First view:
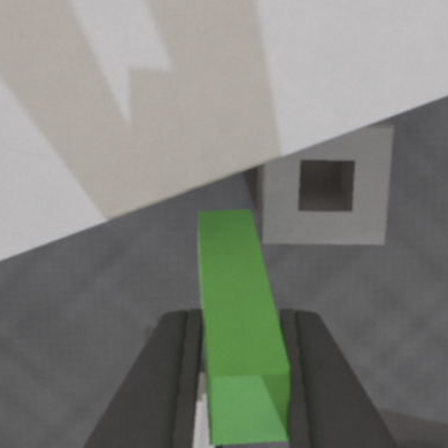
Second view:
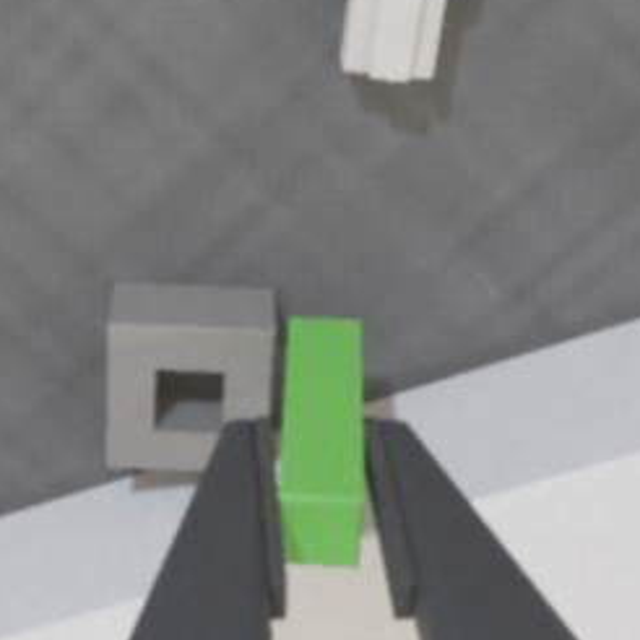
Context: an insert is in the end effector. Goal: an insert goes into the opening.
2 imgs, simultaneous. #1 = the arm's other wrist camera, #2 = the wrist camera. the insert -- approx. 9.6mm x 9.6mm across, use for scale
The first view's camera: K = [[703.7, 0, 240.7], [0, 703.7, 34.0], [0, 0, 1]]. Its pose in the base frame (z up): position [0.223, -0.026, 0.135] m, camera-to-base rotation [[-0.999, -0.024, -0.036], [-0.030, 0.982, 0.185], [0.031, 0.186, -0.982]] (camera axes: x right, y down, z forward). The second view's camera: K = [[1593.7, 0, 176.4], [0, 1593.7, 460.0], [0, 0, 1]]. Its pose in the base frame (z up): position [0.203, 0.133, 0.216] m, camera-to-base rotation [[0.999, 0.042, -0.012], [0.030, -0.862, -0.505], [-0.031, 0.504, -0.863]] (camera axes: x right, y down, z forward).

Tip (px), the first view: (224, 234)
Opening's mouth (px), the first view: (326, 186)
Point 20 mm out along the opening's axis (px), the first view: (345, 237)
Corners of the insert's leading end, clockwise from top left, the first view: (197, 210), (250, 208), (250, 257), (198, 259)
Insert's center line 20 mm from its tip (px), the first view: (232, 291)
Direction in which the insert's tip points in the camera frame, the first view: [-0.09, -0.17, 0.98]
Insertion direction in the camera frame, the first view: [-0.03, -0.19, 0.98]
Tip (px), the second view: (323, 349)
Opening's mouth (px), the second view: (188, 402)
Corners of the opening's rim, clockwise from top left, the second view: (154, 369), (225, 372), (222, 434), (153, 431)
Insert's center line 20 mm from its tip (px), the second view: (321, 419)
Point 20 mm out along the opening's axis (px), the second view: (185, 473)
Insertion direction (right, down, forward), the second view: [0.03, -0.50, 0.86]
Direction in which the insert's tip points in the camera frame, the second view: [0.09, -0.52, 0.85]
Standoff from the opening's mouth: 0.5 mm
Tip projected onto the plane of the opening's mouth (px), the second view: (323, 347)
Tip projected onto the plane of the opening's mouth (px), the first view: (224, 233)
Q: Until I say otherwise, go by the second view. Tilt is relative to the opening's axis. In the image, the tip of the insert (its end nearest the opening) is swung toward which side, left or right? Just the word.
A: right
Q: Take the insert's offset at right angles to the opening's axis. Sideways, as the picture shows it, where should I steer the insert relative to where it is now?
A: Further left
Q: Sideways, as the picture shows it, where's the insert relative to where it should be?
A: Too far right
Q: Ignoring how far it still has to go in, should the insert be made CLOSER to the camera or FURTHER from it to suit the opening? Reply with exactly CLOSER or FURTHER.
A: FURTHER
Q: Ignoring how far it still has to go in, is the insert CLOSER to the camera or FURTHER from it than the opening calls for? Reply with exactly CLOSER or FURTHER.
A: CLOSER
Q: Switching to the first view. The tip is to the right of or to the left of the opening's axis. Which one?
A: Left
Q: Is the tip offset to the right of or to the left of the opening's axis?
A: Left
